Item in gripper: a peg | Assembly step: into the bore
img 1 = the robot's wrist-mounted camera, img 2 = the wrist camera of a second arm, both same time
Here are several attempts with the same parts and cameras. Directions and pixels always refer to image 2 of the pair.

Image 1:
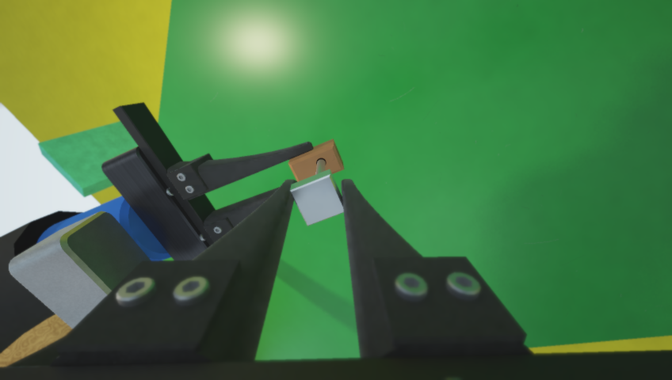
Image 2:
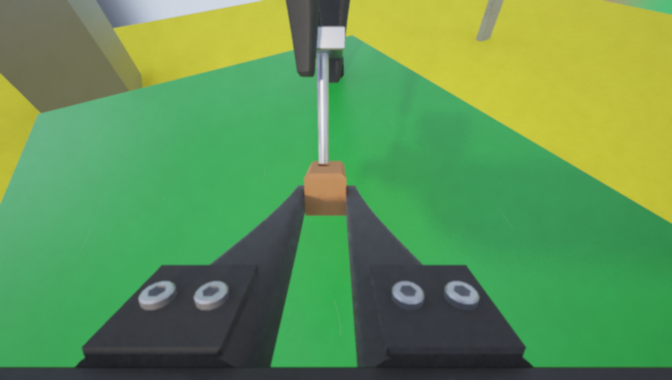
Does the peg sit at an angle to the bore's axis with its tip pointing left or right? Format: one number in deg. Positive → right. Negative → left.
0
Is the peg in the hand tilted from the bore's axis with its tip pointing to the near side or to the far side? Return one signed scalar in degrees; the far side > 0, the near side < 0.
0
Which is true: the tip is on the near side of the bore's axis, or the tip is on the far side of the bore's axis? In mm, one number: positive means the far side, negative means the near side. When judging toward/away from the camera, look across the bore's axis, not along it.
0
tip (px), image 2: (323, 162)

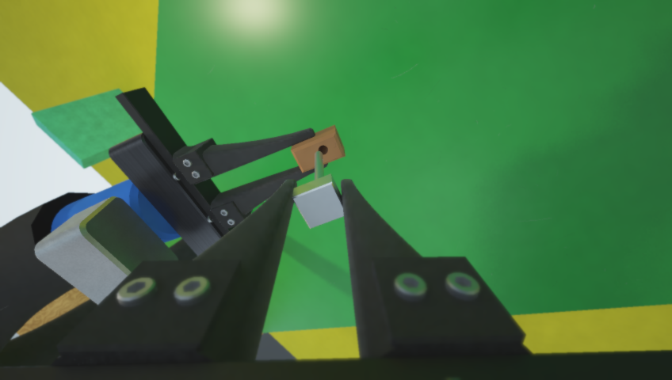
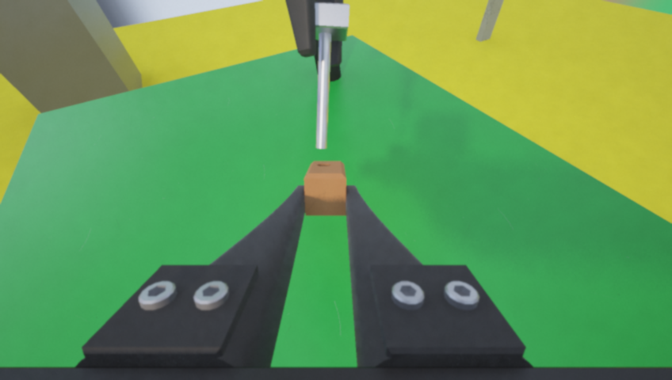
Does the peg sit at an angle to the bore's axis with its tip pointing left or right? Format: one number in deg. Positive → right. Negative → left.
-3
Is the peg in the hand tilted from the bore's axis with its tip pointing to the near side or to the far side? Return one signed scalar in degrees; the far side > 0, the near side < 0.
-1
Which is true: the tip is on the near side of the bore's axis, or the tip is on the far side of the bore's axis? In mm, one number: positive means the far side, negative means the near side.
-2
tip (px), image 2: (321, 148)

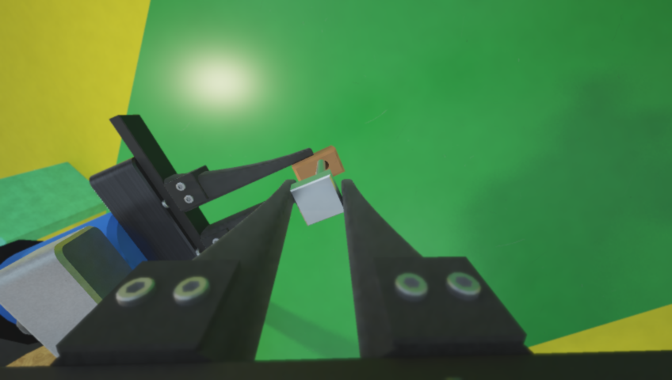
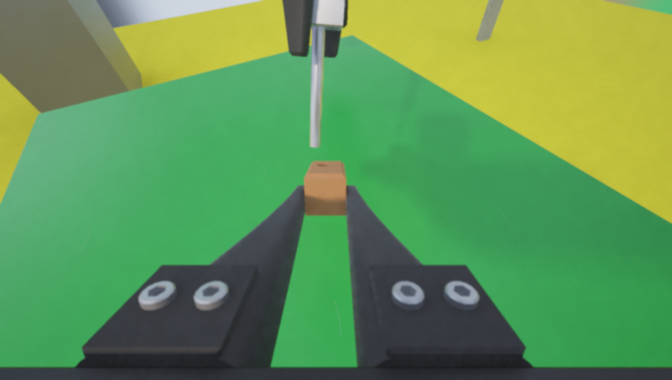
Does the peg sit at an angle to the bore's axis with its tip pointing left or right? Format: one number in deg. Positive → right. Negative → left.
-3
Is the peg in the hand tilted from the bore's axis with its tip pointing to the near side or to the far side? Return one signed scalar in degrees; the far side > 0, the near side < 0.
11
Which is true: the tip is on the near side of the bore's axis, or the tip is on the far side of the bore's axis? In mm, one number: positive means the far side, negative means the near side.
-1
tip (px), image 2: (315, 145)
